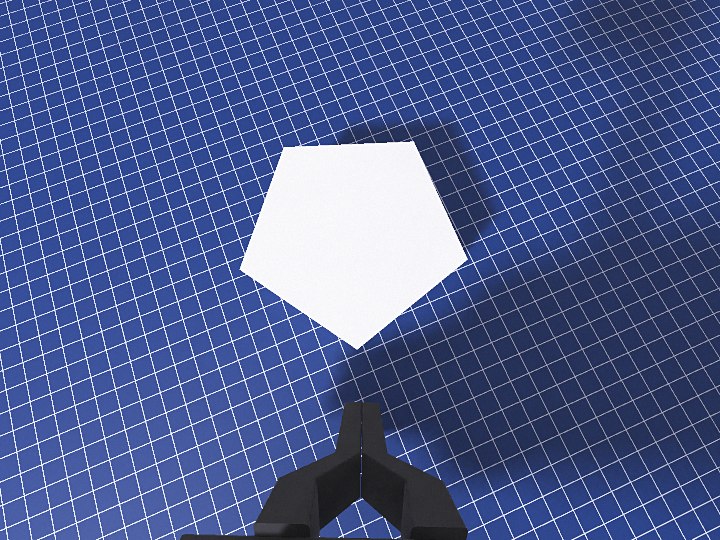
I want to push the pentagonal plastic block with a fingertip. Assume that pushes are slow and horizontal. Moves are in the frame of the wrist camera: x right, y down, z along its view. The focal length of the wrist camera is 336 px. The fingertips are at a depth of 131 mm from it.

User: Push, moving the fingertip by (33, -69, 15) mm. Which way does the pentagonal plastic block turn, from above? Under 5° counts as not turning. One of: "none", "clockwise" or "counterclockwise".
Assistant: counterclockwise

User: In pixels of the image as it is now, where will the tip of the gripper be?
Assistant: (437, 248)

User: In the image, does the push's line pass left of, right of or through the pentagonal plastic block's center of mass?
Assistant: Right of it
